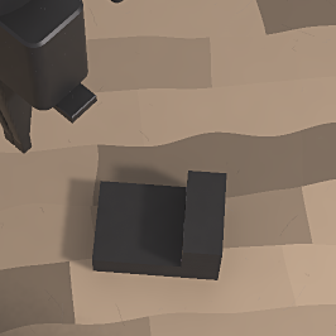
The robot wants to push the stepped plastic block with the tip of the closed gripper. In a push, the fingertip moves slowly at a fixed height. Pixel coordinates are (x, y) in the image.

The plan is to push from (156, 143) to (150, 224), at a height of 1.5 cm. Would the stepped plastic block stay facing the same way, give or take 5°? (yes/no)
no
